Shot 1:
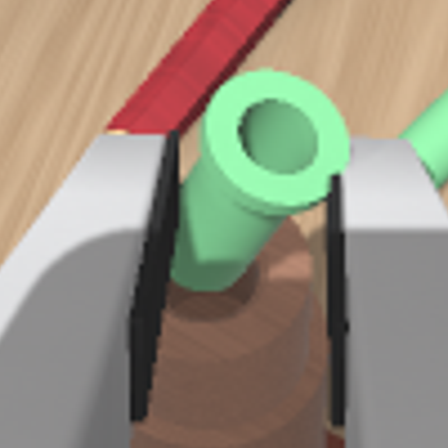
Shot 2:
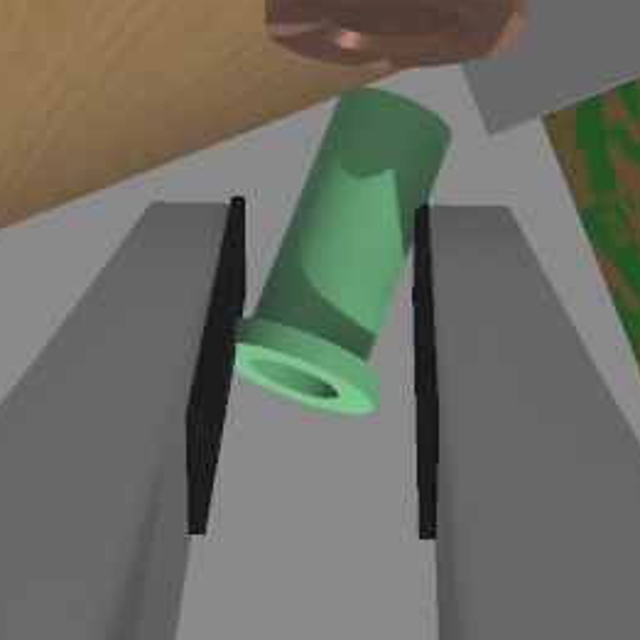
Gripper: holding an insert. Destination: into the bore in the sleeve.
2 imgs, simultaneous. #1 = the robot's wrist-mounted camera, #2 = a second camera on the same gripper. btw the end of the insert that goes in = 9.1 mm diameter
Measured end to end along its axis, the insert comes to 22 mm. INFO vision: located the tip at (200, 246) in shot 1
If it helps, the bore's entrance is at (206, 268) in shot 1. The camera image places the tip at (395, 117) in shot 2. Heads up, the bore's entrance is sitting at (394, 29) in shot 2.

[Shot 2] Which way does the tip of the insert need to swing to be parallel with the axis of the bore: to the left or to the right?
Left
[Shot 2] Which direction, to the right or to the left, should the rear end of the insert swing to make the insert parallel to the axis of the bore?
Right
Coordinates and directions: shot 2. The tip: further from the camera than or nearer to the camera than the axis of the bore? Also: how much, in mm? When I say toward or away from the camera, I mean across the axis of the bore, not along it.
2.4 mm nearer
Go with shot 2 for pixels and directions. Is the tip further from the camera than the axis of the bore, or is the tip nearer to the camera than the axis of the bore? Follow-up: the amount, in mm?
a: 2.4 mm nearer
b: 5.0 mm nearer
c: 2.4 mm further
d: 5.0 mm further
a
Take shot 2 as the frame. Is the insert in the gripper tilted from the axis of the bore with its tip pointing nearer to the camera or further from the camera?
Further
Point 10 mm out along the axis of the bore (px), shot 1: (202, 210)
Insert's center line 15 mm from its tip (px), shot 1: (252, 173)
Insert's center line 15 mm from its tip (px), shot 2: (326, 295)
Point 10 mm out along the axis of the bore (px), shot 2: (393, 154)
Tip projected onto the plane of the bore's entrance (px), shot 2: (396, 19)
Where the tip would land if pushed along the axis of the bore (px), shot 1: (203, 290)
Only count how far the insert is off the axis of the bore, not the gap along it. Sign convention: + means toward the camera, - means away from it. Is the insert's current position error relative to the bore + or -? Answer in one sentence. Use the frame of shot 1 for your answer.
The error is +.
